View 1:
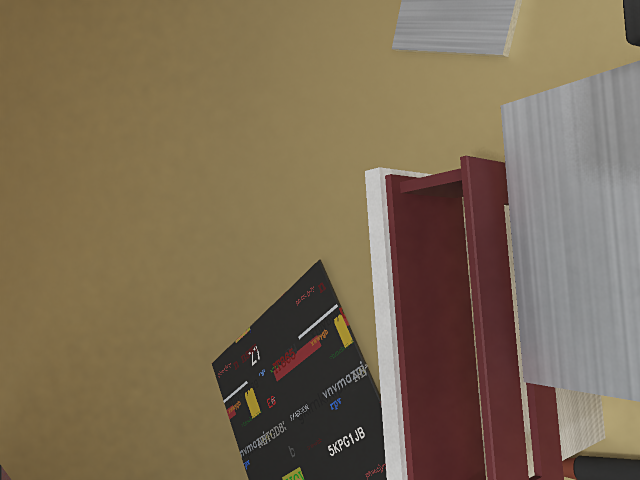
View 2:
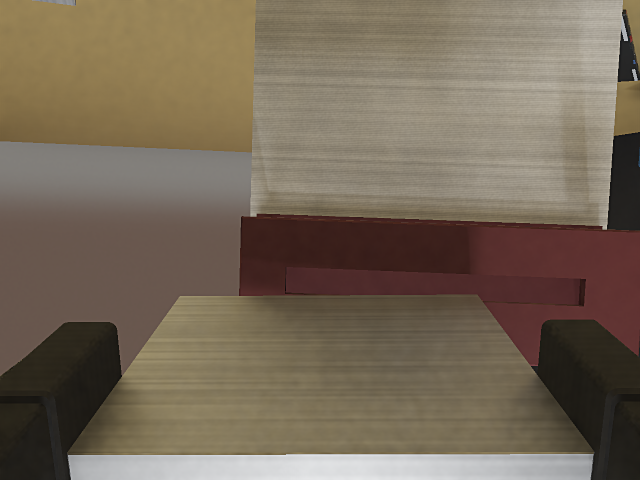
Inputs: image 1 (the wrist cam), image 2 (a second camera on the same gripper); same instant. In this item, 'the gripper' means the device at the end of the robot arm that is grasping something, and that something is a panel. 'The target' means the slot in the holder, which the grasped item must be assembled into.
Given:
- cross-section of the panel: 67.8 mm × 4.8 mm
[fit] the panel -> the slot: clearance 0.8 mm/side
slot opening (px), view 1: [523, 339]
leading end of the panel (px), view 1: [517, 242]
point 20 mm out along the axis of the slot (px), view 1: [603, 341]
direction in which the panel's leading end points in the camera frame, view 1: [-0.53, 0.06, 0.84]
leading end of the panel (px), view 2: [328, 304]
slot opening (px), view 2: [433, 286]
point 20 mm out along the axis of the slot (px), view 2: [448, 301]
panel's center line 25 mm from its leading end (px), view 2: [328, 351]
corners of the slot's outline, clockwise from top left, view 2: [285, 266], [585, 278], [584, 306], [284, 293]
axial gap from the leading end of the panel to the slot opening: 3.7 mm
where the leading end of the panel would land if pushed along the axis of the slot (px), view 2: [328, 302]
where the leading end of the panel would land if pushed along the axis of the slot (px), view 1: [504, 243]

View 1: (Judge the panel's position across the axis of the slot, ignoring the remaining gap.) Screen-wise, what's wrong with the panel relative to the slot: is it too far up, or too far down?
It's too far up on the screen.

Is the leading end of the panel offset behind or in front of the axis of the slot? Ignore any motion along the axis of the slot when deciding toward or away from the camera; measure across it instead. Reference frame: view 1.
in front

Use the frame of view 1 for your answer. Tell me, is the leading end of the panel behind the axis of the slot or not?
no

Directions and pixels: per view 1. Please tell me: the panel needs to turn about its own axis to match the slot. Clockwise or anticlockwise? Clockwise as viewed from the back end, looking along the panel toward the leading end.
clockwise

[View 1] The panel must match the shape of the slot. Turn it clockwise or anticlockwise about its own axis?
clockwise

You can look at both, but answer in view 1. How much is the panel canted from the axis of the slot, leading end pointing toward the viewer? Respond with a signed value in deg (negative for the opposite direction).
-10

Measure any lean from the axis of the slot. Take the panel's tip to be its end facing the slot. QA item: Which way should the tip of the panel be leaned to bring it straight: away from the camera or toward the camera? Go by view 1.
The tip should be leaned 10° toward the camera.

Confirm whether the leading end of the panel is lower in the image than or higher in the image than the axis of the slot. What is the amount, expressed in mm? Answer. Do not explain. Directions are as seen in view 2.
3.9 mm lower
